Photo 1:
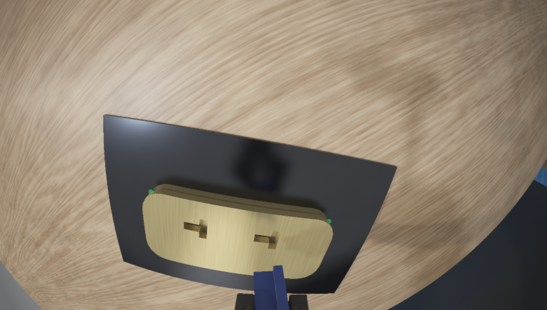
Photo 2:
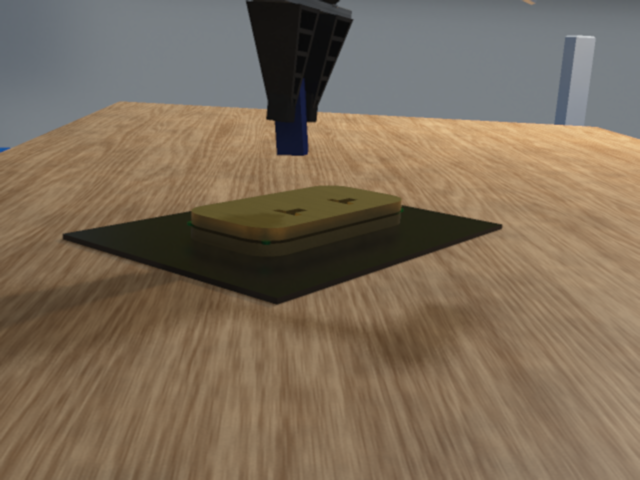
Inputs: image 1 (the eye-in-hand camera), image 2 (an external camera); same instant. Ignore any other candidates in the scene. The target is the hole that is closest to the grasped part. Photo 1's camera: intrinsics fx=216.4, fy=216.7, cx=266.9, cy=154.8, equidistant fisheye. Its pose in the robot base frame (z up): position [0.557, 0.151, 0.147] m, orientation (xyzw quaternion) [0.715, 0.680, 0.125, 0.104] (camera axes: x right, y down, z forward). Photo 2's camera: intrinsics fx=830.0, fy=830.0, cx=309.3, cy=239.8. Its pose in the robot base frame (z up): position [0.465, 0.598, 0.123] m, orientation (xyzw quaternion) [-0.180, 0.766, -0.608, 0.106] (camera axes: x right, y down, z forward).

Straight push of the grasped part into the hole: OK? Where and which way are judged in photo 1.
No. Tilt the grasped part's back end 6° closer to the camera, pivoting on its tip. Turn it 11° clockwise, as seen from its back end. Then push it straight in.
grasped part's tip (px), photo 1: [267, 273]
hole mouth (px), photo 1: [266, 239]
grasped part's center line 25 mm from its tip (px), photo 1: [271, 308]
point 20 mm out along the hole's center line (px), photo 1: [267, 257]
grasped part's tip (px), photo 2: [297, 153]
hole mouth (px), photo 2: [293, 211]
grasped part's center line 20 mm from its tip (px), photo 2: [295, 119]
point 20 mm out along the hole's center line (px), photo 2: [295, 178]
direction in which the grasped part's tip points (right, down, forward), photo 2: [0.06, 0.97, 0.23]
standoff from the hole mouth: 35 mm
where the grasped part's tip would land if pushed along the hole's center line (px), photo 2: [293, 211]
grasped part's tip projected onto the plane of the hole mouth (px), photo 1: [265, 239]
